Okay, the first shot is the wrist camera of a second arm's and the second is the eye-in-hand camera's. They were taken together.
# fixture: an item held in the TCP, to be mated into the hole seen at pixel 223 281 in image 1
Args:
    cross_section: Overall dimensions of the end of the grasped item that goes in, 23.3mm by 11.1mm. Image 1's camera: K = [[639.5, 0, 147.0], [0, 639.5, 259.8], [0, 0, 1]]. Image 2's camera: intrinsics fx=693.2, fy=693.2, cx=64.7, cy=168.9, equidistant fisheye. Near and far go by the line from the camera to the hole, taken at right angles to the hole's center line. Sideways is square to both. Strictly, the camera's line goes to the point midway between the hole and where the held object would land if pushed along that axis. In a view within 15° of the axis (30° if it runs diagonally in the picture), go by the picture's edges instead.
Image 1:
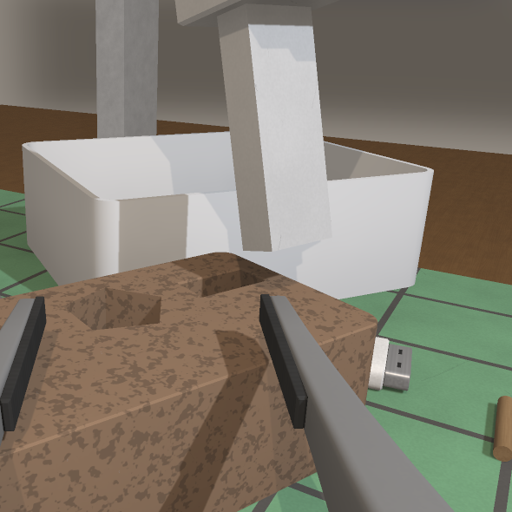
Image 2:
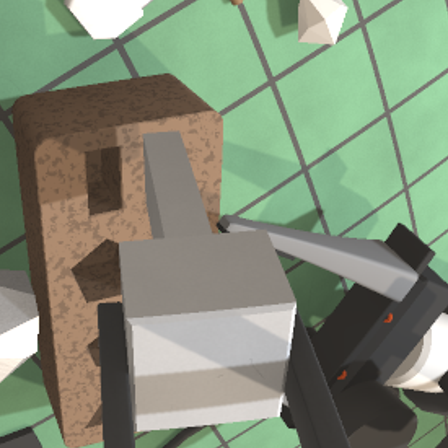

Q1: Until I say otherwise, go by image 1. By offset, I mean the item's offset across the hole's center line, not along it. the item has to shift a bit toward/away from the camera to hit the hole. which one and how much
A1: away, 3.8 mm
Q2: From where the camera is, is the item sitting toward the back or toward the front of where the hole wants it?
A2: front
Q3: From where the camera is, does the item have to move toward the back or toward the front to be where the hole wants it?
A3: back
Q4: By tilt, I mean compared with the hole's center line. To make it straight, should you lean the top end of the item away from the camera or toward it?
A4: toward
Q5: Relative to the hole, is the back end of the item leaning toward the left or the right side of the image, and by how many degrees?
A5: Toward the left side, 10.3 degrees
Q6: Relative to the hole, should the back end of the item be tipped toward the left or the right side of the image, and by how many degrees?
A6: Toward the right side, 10.3 degrees
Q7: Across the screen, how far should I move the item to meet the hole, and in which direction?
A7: 17.3 mm to the left
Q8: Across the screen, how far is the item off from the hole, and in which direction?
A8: 17.3 mm to the right
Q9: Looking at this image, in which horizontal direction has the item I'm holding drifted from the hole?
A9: To the right.
